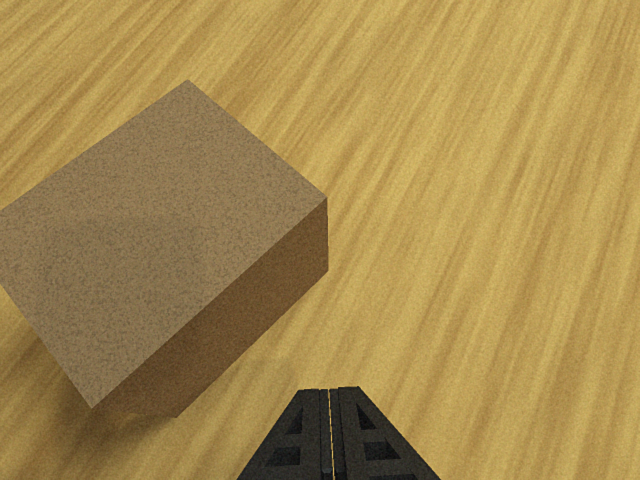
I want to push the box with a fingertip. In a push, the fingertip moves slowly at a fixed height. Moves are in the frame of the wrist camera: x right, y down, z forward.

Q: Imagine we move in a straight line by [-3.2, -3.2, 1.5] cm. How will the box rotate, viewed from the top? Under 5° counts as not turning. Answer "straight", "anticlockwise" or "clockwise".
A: straight

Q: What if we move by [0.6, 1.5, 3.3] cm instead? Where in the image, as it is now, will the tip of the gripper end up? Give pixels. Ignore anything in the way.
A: [345, 417]
